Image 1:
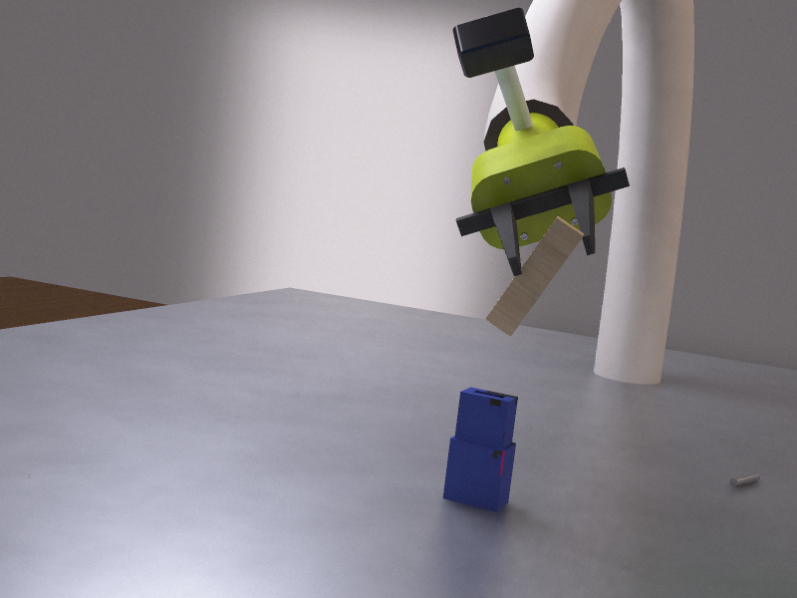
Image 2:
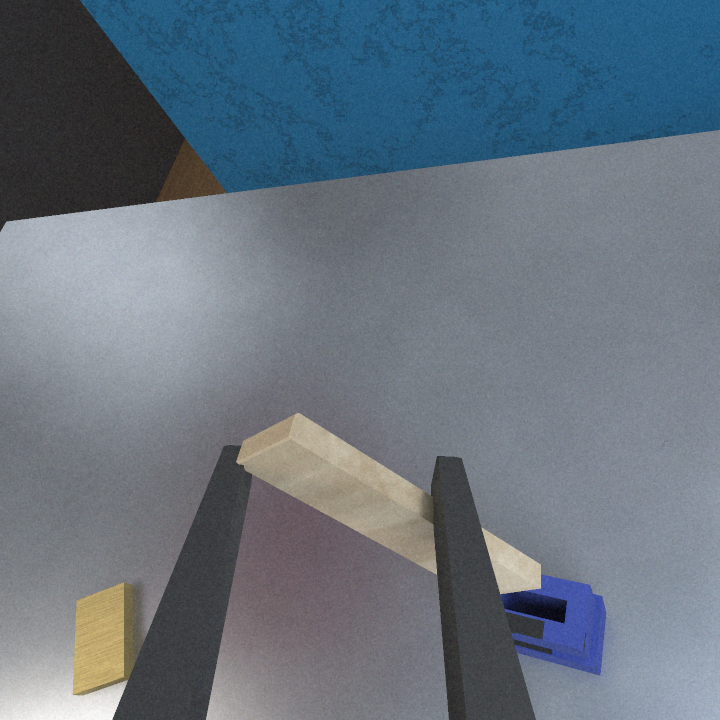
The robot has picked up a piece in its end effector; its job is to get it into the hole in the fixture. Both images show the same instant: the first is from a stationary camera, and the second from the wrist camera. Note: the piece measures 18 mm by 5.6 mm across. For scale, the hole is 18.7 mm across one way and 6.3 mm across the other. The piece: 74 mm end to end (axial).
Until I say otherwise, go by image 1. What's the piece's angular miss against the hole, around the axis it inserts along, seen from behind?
12 degrees counterclockwise
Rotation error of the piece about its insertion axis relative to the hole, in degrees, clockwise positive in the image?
-12
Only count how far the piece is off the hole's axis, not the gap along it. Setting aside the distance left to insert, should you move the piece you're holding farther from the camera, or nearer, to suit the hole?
Nearer
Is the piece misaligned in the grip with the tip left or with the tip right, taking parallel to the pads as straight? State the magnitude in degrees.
left, 50°
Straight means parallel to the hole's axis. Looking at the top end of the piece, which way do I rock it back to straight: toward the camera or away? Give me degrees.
Away from the camera, 15°
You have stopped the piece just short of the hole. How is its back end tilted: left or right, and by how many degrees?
Right, 26°
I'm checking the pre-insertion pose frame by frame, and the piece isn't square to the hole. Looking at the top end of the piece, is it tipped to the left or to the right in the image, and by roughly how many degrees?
To the right, about 26°
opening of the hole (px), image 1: [489, 394]
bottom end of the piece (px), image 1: [498, 326]
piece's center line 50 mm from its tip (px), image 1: [546, 259]
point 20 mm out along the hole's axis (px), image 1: [493, 361]
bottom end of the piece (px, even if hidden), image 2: [509, 581]
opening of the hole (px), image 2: [532, 604]
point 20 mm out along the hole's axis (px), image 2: [522, 592]
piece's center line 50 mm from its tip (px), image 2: [357, 493]
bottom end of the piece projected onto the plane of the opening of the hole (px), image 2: [532, 607]
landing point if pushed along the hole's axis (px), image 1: [489, 393]
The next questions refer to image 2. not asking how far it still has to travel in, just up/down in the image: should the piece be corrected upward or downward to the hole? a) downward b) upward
b
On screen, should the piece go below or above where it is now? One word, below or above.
above
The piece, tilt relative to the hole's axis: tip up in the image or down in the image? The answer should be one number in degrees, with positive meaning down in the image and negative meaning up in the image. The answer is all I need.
13
